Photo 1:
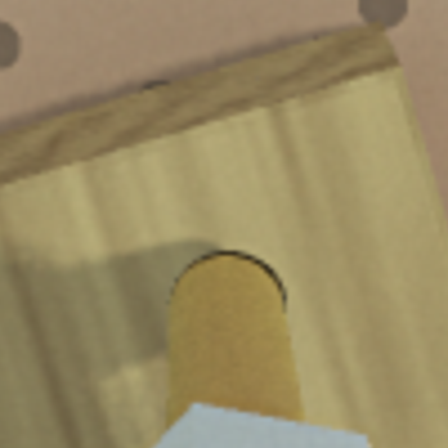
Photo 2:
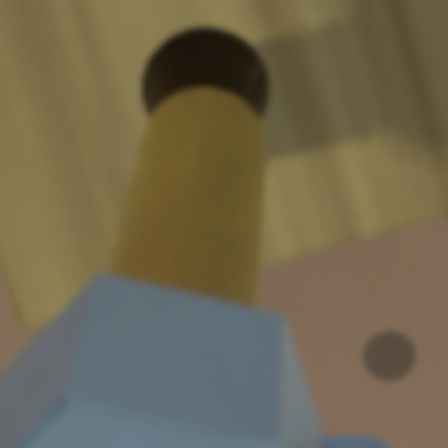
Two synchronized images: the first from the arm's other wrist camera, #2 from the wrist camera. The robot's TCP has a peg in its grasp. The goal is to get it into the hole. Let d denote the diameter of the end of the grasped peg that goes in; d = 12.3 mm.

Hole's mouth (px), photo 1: [228, 308]
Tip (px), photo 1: [226, 312]
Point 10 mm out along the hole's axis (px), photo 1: [227, 334]
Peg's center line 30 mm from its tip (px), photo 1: [234, 403]
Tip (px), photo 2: [204, 148]
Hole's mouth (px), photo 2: [205, 89]
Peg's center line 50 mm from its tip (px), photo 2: [170, 351]
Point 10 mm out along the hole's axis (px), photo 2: [204, 117]
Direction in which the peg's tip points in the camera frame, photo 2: [0.03, -0.15, 0.99]
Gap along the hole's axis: 11.1 mm
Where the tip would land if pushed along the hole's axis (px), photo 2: [205, 115]
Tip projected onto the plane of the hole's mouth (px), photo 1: [227, 284]
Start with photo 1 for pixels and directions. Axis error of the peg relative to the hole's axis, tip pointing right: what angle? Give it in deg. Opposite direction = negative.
-2.2
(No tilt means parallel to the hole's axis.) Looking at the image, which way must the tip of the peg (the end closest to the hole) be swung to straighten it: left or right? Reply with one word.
right
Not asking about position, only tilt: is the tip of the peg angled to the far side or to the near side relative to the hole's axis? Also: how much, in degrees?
Far side, 0.2°
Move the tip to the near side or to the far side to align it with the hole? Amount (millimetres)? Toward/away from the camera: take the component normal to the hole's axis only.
Far side, 2.8 mm
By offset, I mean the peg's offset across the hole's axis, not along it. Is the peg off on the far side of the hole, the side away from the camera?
No
